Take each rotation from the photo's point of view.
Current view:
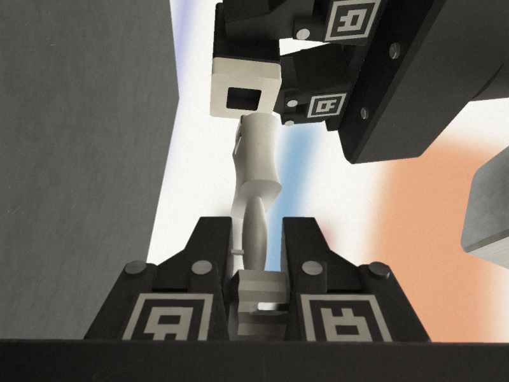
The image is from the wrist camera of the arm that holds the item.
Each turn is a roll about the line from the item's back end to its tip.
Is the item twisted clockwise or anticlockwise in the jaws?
Clockwise
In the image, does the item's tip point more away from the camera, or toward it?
Away
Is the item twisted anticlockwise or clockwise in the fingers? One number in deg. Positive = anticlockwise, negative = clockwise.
-13.3
